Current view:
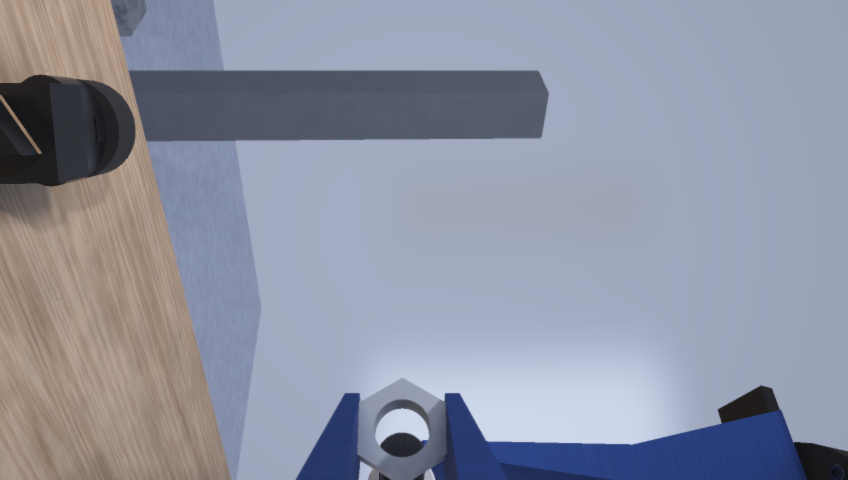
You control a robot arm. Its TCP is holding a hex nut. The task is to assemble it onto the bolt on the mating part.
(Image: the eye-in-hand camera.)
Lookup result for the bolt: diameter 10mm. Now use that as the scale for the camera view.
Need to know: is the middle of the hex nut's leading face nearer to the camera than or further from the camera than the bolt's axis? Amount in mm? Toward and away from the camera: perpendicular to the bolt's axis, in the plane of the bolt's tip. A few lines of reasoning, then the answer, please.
Leading end at (402, 435), bolt at (401, 454)
Gap along the axis ≈ 9.1 mm
Pushed straight on, it lands at (401, 454)
Its miss has a component of 0.2 px further from the camera
Scale that way ≈ 4.78 px/mm
Offset = 0.2 / 4.78 = 0.0 mm
Final answer: 0.0 mm
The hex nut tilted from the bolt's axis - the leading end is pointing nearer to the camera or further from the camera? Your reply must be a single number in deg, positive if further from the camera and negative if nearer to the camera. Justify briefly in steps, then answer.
If it were straight, the hex nut would be seen about 23° from end-on
It's seen about 9° from end-on
Its back end leans 23 - 9 = 14° nearer to the camera, so its leading end points further from the camera
Final answer: 14
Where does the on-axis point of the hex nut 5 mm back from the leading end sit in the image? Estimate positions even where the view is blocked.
(402, 431)
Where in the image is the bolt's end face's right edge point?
(425, 454)
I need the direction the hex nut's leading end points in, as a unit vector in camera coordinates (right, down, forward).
[-0.03, 0.44, 0.90]
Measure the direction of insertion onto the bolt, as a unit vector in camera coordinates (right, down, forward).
[-0.03, 0.64, 0.77]
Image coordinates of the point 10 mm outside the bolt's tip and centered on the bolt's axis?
(402, 433)
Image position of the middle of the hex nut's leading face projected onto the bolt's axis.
(402, 435)
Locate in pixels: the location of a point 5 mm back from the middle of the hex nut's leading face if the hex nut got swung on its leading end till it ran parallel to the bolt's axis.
(402, 424)
